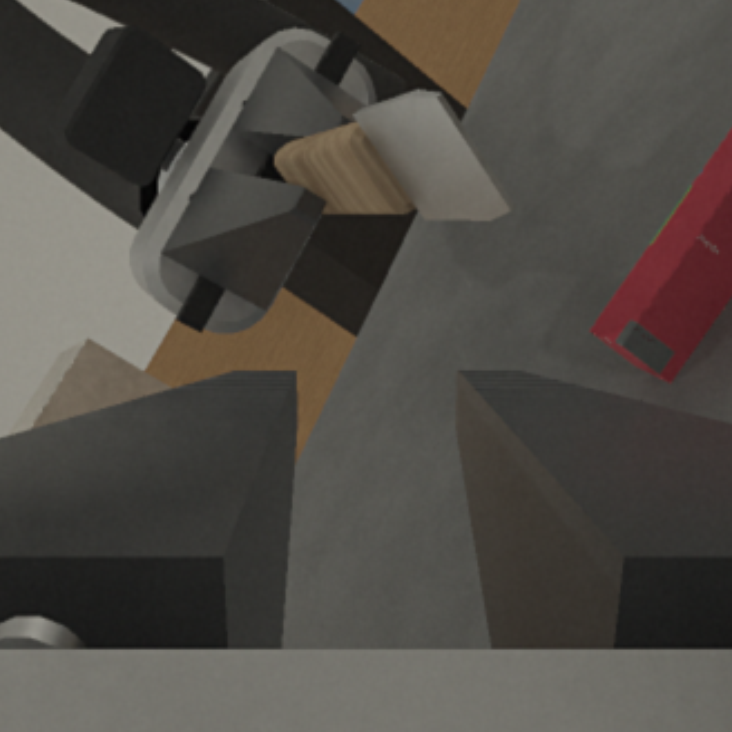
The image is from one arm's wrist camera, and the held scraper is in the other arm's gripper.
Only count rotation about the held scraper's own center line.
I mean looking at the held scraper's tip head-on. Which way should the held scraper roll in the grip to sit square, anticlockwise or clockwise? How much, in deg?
Anticlockwise, 23°
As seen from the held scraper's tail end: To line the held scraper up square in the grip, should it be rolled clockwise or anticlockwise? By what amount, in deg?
Clockwise, 23°
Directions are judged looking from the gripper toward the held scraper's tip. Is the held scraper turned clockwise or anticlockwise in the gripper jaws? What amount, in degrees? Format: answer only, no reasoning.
Anticlockwise, 23°
